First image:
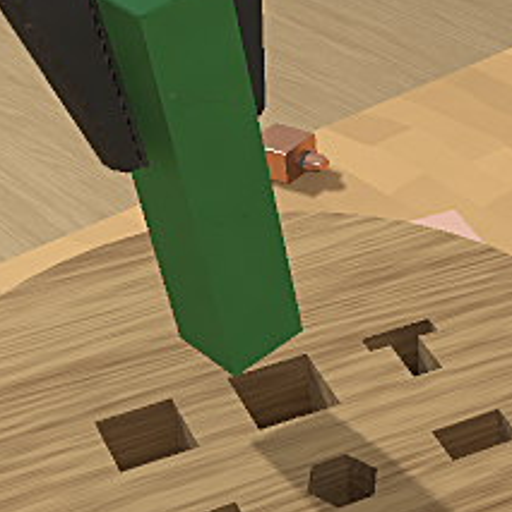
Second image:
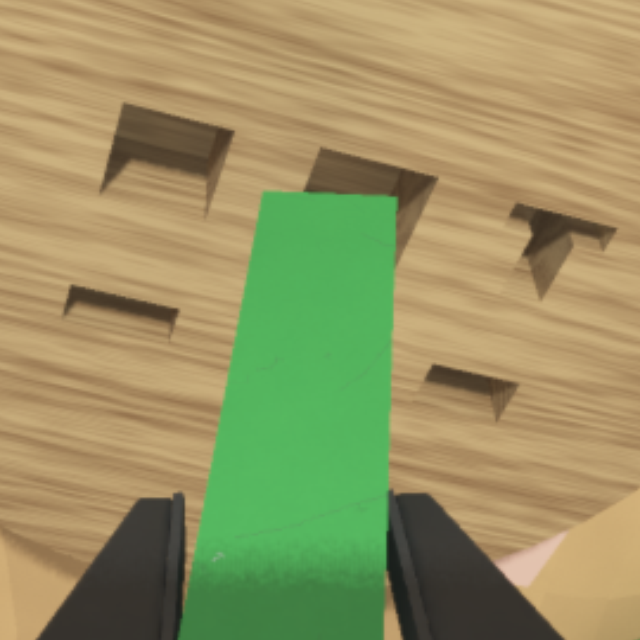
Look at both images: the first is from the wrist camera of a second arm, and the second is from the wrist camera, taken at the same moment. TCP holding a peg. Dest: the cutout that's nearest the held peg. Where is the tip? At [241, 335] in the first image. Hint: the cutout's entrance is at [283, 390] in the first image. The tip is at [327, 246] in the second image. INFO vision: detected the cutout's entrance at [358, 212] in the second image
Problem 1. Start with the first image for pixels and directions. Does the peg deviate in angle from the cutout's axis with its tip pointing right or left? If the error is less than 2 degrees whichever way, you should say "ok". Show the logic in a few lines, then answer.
Tip at [241, 335]
50 mm back along its center line: [186, 116]
If it were straight, that would be at [215, 106]
The difference has a component of 30.6 px left
At about 6.05 px/mm, that's 30.6 / 6.05 = 5.1 mm
Its back end leans asin(5.1 / 50) = 6° that way, so its tip points right
=> Right
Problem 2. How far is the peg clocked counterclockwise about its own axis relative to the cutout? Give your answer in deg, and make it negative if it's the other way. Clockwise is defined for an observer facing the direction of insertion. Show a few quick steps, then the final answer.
Across its tip, its midline runs from [207, 358] to [275, 313]
Matched to the cutout, that would run from [200, 351] to [282, 319]
So it's rolled about 17° counterclockwise
=> 17
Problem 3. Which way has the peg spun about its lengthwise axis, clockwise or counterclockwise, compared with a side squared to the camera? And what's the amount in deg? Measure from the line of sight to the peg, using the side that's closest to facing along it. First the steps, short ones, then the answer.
Across its tip, its midline runs from [207, 358] to [275, 313]
Square to the camera, that would run from [198, 345] to [284, 325]
So it's rolled about 30° counterclockwise
=> 30 degrees counterclockwise
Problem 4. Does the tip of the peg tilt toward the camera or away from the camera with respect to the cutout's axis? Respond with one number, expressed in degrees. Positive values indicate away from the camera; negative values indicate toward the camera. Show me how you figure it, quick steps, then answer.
If it were straight, the peg would be seen about 51° from end-on
It's seen about 49° from end-on
Its back end leans 51 - 49 = 2° toward the camera, so its tip points away from the camera
=> 2
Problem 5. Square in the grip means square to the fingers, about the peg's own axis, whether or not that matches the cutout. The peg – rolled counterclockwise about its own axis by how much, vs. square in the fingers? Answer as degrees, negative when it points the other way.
0
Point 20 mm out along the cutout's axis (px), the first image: [276, 312]
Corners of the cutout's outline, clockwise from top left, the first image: [226, 378], [306, 353], [341, 403], [259, 430]
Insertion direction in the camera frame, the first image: [-0.03, 0.71, 0.70]
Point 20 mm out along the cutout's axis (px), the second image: [368, 300]
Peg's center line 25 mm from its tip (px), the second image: [314, 370]
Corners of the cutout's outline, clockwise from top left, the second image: [320, 147], [439, 177], [393, 272], [282, 245]
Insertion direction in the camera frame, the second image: [0.04, -0.65, 0.76]
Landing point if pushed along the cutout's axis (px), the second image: [322, 185]
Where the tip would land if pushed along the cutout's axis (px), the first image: [248, 391]
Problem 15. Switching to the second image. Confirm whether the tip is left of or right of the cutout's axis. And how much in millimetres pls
4.6 mm left
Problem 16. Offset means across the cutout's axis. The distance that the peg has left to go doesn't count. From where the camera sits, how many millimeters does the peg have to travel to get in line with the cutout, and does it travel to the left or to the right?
4.6 mm, to the right
